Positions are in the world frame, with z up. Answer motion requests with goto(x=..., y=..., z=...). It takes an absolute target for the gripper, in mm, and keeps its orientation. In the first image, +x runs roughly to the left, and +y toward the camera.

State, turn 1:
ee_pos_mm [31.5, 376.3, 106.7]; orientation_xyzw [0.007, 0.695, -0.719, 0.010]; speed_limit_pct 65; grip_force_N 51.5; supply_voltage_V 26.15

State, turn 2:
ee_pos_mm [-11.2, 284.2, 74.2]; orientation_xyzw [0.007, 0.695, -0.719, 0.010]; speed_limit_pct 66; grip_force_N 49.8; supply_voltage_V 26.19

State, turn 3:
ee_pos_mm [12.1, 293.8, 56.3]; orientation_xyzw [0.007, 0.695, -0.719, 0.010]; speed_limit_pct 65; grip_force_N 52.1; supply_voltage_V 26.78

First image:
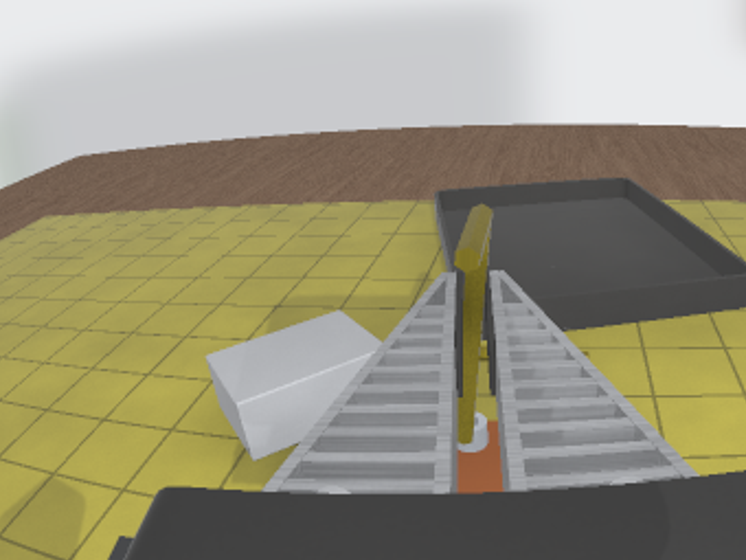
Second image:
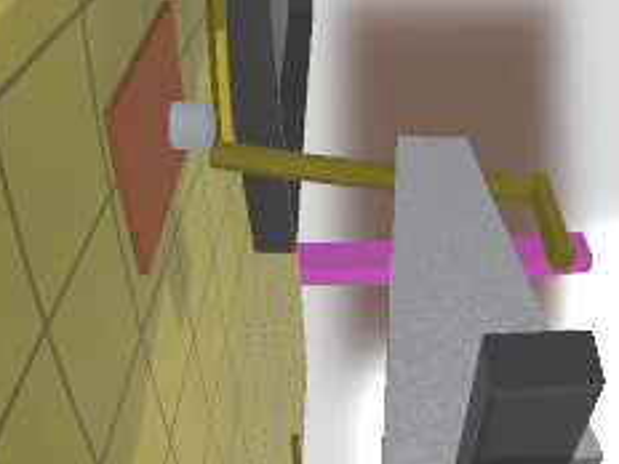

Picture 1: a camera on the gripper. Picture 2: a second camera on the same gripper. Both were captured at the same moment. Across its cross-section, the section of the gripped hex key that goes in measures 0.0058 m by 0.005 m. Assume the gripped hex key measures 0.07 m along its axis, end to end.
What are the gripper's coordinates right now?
[12.1, 293.8, 56.3]
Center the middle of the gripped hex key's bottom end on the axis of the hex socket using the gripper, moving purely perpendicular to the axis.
goto(x=10.6, y=282.4, z=56.3)
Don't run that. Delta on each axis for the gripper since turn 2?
[23.3, 9.6, -17.9]
